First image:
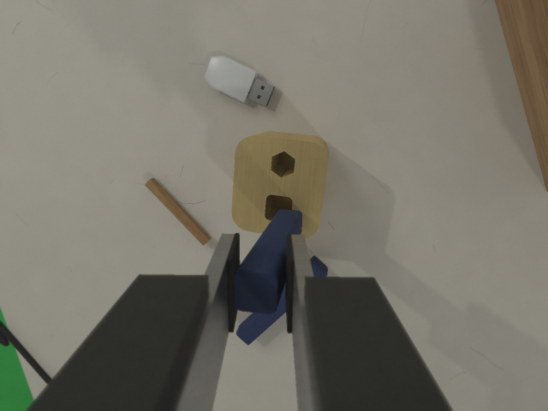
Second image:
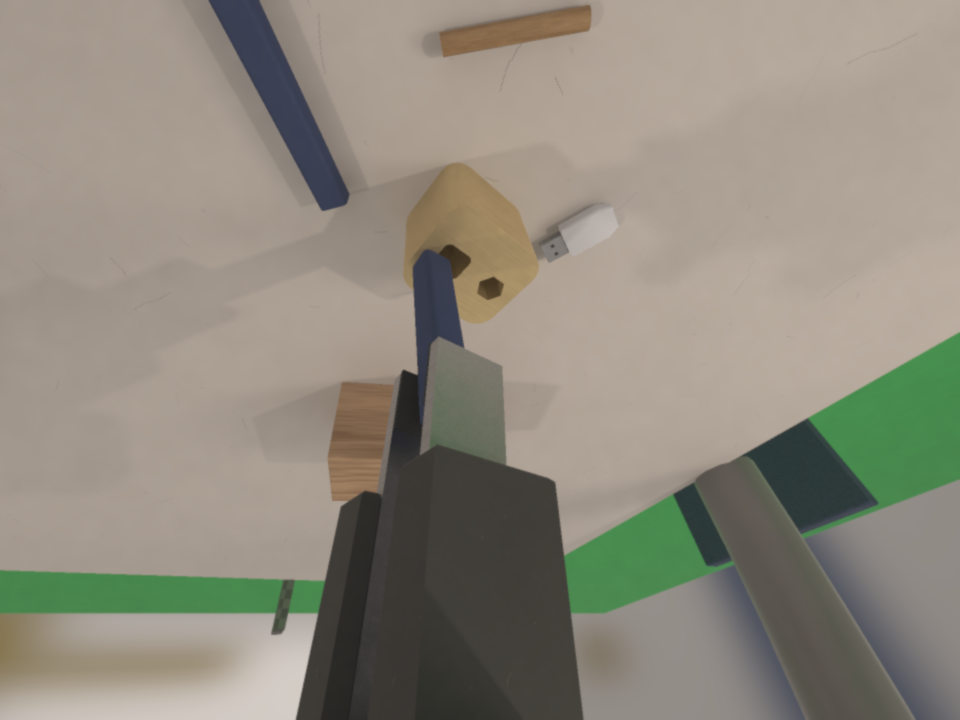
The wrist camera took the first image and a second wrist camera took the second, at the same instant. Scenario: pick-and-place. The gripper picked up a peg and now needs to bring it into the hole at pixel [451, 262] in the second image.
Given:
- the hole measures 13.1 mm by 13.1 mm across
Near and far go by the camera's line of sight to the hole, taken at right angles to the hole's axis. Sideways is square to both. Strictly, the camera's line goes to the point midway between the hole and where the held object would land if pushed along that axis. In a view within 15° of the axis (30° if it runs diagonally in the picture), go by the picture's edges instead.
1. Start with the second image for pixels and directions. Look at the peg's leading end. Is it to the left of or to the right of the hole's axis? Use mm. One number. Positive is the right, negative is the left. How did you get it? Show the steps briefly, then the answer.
Leading end at [431, 265], hole at [451, 262]
Gap along the axis ≈ 0.5 mm
Pushed straight in, it lands at [431, 265]
Its miss has a component of 20.4 px to the left
Scale that way ≈ 2.45 px/mm
Offset = 20.4 / 2.45 = 8.3 mm
=> -8.3
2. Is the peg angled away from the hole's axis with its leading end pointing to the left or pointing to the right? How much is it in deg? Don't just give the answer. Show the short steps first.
Leading end at [431, 265]
30 mm back along its center line: [436, 313]
If it were straight, that would be at [432, 312]
The difference has a component of 3.9 px to the right
At about 2.83 px/mm, that's 3.9 / 2.83 = 1.4 mm
Its back end leans asin(1.4 / 30) = 3° that way, so its leading end points to the left
=> left, 3 deg
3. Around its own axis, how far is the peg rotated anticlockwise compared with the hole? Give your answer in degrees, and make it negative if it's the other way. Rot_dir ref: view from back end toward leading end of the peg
+5
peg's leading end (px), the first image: [289, 221]
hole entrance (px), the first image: [278, 208]
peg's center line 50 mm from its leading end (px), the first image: [271, 259]
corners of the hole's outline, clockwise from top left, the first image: [266, 194], [293, 197], [290, 223], [264, 219]
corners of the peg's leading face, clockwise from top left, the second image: [425, 246], [452, 261], [436, 283], [410, 270]
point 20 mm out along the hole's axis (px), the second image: [454, 291]
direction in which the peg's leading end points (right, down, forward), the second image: [-0.15, -0.73, 0.67]
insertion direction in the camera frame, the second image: [-0.10, -0.72, 0.69]
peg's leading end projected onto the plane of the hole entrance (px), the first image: [289, 221]
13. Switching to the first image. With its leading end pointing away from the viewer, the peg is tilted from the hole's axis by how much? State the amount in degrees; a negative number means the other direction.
+2
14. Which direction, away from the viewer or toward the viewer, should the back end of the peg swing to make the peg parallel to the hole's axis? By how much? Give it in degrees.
away, 2 deg
